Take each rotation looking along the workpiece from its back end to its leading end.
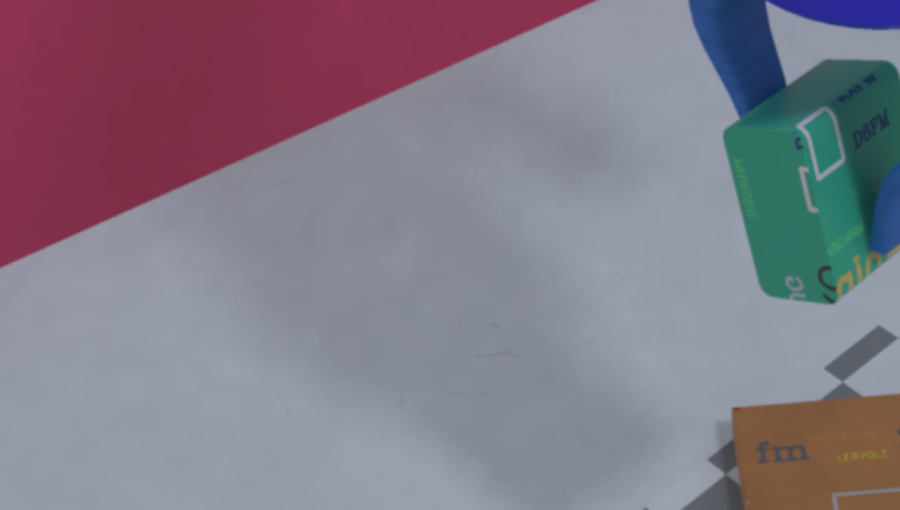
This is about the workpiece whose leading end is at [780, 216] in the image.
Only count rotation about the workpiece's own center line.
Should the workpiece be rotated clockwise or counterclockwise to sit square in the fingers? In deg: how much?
counterclockwise, 22°
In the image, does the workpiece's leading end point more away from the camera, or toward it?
toward
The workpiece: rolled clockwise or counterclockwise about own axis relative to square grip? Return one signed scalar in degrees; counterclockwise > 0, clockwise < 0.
-22
